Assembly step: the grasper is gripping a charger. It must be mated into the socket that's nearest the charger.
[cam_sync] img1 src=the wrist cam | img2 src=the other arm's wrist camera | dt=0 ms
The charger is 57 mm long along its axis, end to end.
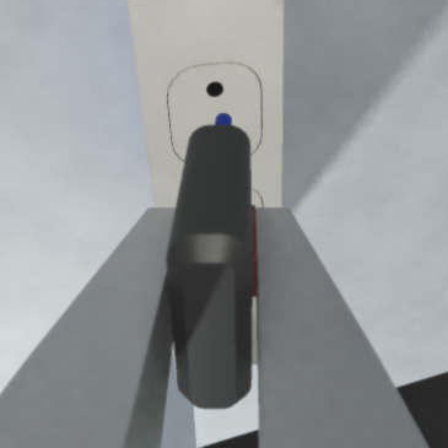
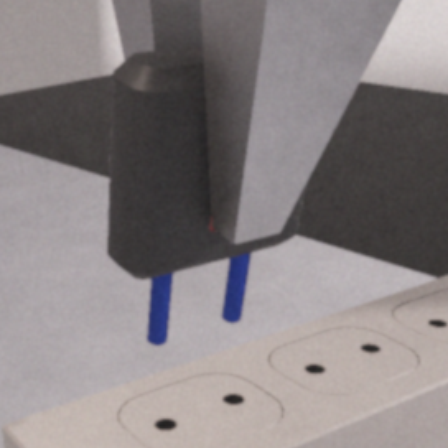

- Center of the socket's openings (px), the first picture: [216, 116]
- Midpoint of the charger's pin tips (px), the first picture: [224, 149]
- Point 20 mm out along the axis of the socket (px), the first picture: [225, 152]
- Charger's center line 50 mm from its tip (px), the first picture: [213, 305]
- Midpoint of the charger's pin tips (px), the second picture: [194, 329]
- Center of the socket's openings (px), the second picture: [200, 411]
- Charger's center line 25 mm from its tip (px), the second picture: [207, 223]
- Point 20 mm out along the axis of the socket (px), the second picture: [200, 333]
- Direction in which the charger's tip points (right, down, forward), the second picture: [-0.06, 0.77, 0.64]
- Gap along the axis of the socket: 21.5 mm
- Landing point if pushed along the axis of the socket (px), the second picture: [194, 414]
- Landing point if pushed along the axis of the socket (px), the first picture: [215, 112]
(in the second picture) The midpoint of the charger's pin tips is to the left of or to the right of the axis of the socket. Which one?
Left
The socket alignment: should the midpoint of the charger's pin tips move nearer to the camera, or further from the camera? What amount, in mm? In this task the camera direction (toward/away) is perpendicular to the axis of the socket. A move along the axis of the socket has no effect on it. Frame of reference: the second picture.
Further, 1.3 mm
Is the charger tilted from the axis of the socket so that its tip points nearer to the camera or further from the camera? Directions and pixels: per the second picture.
Further
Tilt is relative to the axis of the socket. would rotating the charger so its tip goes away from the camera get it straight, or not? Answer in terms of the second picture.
no
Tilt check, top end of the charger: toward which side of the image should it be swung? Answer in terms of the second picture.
Left
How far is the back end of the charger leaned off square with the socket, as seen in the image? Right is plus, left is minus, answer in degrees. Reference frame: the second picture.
6°
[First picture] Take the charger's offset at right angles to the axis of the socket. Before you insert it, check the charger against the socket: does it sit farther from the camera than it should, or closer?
Closer
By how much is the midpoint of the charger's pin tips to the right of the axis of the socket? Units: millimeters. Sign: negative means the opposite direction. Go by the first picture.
0.0
